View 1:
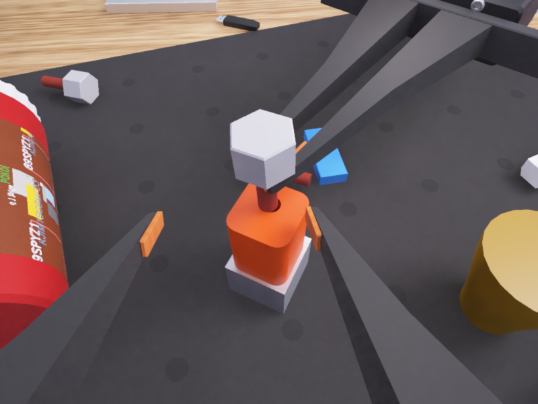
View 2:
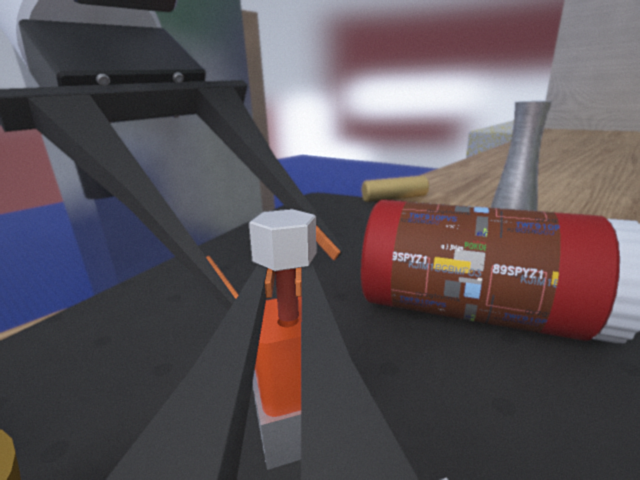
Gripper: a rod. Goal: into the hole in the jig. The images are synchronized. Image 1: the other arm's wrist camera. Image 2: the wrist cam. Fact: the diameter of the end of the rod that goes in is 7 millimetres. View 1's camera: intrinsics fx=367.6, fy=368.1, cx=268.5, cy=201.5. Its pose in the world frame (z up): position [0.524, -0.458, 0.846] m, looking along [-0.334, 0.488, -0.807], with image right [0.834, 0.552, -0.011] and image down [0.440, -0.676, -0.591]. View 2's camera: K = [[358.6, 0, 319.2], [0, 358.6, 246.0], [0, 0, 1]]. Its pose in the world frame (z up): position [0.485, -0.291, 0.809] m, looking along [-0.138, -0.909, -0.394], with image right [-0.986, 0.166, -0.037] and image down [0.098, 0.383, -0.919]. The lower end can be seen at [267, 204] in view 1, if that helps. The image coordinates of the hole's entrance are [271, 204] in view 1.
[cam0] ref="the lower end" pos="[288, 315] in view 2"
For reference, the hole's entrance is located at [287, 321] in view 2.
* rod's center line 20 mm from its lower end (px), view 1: [264, 167]
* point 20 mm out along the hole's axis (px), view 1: [270, 167]
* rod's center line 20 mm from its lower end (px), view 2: [285, 261]
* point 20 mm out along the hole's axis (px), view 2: [283, 268]
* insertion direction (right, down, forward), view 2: [0.04, 0.92, 0.39]
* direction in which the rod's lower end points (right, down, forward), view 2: [0.02, 0.93, 0.37]
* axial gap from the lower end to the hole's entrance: 1.3 mm
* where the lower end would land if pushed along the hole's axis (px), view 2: [288, 318]
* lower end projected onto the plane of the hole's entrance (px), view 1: [268, 206]
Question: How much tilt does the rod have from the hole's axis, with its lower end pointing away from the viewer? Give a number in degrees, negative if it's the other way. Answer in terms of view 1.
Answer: 0
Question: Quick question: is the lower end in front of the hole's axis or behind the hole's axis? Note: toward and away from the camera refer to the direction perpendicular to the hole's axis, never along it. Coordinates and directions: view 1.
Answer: in front
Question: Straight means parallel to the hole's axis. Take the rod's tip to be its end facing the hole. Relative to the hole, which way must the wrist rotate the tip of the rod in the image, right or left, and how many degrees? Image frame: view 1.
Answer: Left, 2 degrees
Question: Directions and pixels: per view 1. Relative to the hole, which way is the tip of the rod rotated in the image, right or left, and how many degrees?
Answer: Right, 2 degrees
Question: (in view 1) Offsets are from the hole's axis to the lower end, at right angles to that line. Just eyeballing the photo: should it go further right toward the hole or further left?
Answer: It should go further right.
